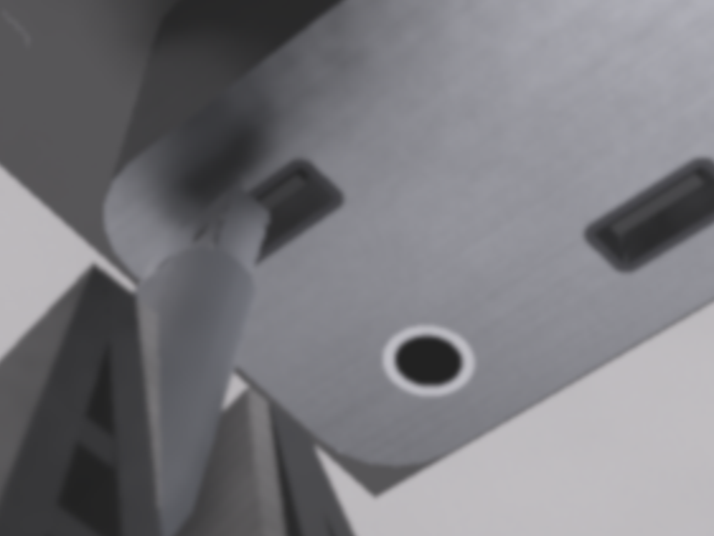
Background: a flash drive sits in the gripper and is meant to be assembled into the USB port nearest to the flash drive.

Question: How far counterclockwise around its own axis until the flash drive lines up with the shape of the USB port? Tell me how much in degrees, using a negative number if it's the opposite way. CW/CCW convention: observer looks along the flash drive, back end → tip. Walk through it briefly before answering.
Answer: Across its tip, its midline runs from [193, 218] to [228, 249]
Matched to the USB port, that would run from [194, 217] to [226, 250]
So it's rolled about 4° counterclockwise
=> -4
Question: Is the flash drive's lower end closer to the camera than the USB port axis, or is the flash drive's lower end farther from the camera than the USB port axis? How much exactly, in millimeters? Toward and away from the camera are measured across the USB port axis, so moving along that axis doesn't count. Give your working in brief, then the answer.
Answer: Tip at [210, 234], USB port at [271, 215]
Gap along the axis ≈ 5.4 mm
Pushed straight in, it lands at [217, 200]
Its miss has a component of 4.4 px closer to the camera
Scale that way ≈ 8.37 px/mm
Offset = 4.4 / 8.37 = 0.5 mm
=> closer, 0.5 mm
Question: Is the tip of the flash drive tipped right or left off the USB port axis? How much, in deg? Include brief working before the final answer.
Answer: Tip at [210, 234]
20 mm back along its center line: [166, 357]
If it were straight, that would be at [181, 377]
The difference has a component of 18.1 px left
At about 11.95 px/mm, that's 18.1 / 11.95 = 1.5 mm
Its back end leans asin(1.5 / 20) = 4° that way, so its tip points right
=> right, 4°
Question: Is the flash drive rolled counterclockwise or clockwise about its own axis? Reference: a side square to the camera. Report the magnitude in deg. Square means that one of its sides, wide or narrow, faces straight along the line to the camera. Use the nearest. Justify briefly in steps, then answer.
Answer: Across its tip, its midline runs from [193, 218] to [228, 249]
Square to the camera, that would run from [188, 225] to [233, 242]
So it's rolled about 25° clockwise
=> clockwise, 25°
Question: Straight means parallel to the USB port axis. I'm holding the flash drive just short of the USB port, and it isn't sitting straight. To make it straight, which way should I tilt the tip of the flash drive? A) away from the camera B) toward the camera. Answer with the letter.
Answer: B
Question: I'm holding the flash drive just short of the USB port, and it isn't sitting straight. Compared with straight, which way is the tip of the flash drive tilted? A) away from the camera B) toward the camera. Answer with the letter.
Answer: A
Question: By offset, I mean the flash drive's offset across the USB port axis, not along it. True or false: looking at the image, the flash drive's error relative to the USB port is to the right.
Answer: False
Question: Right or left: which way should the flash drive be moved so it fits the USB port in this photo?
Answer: right
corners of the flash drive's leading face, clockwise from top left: [151, 254], [236, 181], [271, 213], [186, 285]
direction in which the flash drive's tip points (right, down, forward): [0.22, -0.40, 0.89]
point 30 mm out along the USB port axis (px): [236, 433]
